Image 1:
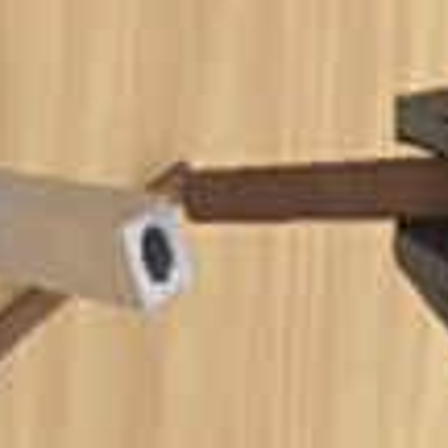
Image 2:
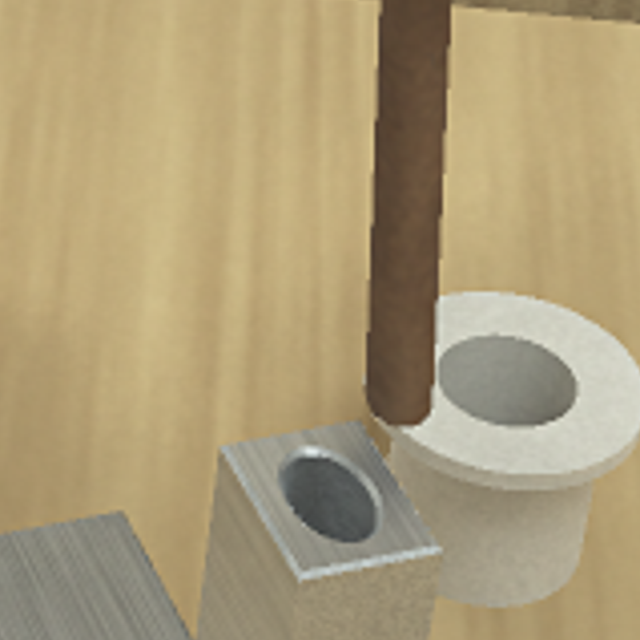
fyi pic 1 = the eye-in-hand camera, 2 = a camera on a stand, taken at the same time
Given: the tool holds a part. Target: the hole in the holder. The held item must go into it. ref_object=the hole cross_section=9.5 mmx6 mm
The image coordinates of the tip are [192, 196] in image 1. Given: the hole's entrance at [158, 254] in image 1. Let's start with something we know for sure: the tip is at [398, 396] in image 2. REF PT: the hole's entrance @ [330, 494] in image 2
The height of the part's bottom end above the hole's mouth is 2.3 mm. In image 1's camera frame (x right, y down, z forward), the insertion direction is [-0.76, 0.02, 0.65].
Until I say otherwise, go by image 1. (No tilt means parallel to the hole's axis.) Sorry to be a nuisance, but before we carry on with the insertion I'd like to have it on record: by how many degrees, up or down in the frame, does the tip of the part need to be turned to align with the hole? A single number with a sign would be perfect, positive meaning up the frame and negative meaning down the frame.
+6.3°
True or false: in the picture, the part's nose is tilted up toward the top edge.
False
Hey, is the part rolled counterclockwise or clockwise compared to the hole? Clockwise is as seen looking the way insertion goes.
clockwise
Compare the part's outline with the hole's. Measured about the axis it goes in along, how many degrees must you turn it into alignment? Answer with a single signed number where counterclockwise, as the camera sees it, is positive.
+19.9 degrees
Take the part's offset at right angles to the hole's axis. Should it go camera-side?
Yes.
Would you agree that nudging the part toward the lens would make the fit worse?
No
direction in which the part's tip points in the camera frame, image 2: [0.03, 0.89, 0.45]
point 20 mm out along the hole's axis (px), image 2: [362, 274]
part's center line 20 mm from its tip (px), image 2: [409, 155]
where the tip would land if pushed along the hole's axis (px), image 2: [395, 420]
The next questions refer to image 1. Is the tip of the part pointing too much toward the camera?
No
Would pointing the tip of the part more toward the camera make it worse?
No
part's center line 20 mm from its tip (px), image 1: [286, 193]
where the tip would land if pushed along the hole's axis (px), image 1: [182, 195]
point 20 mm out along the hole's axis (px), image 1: [258, 272]
